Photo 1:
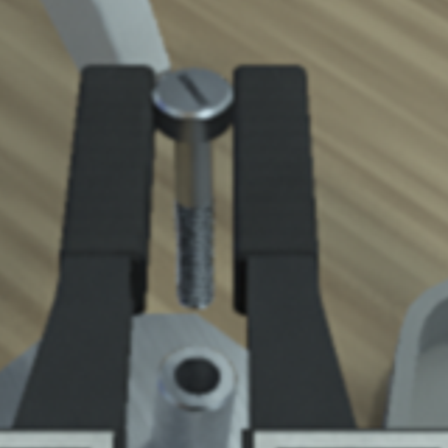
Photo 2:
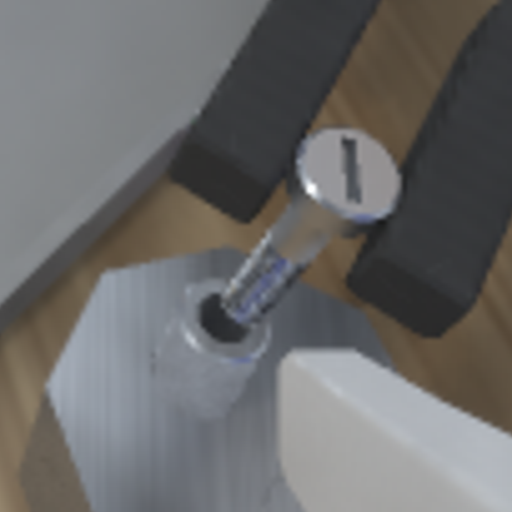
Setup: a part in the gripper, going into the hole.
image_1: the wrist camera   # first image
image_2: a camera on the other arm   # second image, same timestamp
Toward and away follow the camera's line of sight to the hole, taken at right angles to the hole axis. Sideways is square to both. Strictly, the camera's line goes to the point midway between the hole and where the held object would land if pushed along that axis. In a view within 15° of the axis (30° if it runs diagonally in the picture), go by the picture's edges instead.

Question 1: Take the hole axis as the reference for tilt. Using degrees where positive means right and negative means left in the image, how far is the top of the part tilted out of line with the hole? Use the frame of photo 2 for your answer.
5°
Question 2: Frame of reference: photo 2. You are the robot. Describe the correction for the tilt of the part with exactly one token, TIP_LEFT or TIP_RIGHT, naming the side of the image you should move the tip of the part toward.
TIP_RIGHT
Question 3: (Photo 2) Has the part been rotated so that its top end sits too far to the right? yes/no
yes
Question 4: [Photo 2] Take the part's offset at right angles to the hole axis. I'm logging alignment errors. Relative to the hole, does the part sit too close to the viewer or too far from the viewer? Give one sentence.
It sits too close to the viewer.
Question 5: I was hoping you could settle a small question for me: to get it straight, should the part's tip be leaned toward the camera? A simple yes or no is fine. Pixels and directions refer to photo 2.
Yes
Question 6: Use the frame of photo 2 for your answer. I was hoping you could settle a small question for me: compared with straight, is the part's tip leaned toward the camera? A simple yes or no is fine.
No
